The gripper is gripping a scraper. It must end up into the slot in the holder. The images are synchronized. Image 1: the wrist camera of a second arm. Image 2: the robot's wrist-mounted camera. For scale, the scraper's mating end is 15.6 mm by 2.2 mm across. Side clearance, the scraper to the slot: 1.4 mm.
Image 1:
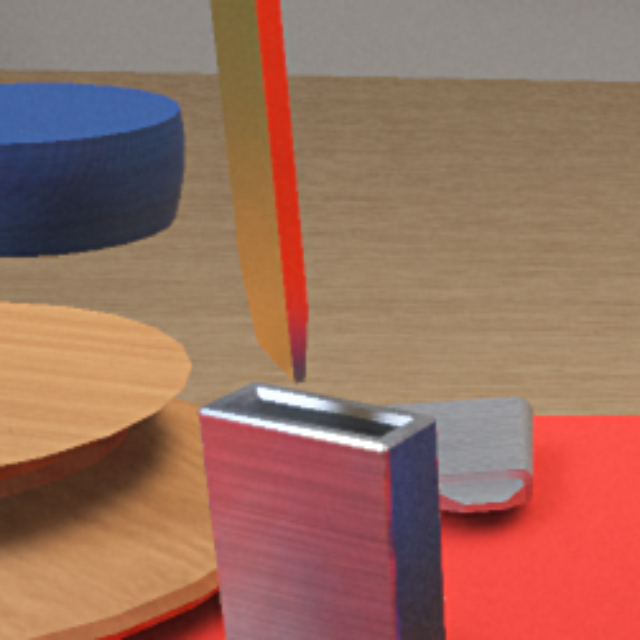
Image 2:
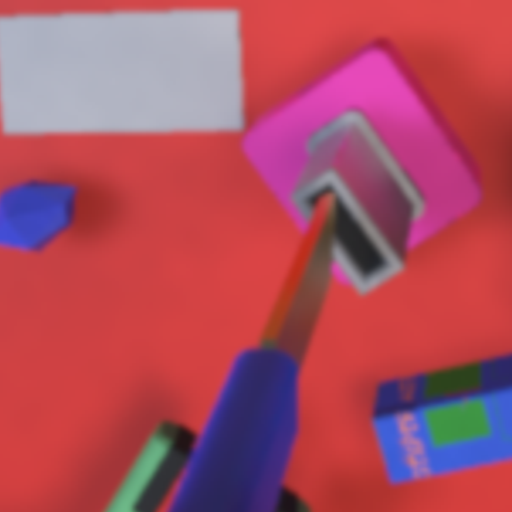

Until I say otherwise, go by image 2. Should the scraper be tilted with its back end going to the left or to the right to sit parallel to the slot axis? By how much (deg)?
0°
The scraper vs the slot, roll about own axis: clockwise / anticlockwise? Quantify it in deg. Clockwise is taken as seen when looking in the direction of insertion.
37° clockwise
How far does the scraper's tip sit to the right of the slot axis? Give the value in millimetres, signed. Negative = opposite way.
-3.2
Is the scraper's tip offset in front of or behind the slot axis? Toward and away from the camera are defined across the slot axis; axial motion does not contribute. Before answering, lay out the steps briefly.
Image 2: leading end at x=331, y=225, slot at x=347, y=233
Image 1: leading end at x=280, y=361, slot at x=316, y=412
Let g be the gap along the axis, d the offset away from image 2's camera, and s the offset to the right in image 2
s ≈ -3.2 mm
In image 2 it looks -0.4 mm out along the axis: 0.31 g + 0.95 d + 0.02 s = -0.4
In image 1 it looks 5.3 mm out along the axis: 0.94 g - 0.34 d = 5.3
Solving: g = 4.9 mm, d = -2.0 mm
Answer: In front
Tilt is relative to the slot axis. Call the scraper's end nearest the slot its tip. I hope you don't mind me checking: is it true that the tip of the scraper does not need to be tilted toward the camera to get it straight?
Yes
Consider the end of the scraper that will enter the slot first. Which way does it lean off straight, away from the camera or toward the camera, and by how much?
Toward the camera, 3°
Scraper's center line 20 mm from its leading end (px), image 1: x=260, y=168
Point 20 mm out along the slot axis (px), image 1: x=300, y=220
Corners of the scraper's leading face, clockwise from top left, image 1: x=257, y=342, x=267, y=341, x=305, y=381, x=294, y=383
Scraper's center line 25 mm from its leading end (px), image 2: x=311, y=277
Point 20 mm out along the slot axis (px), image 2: x=336, y=268
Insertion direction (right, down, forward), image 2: [0.02, -0.27, 0.96]
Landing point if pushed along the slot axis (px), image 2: x=334, y=218
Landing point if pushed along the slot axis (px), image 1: x=284, y=407
